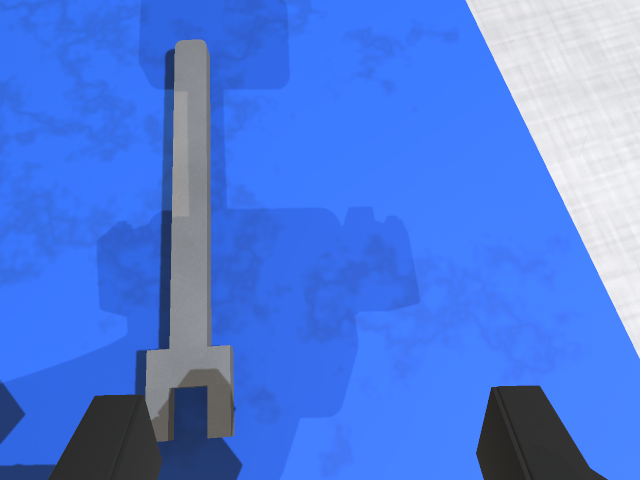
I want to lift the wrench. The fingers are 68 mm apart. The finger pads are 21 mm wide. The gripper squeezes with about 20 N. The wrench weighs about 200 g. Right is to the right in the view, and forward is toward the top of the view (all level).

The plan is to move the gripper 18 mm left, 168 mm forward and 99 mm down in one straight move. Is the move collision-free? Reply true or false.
false
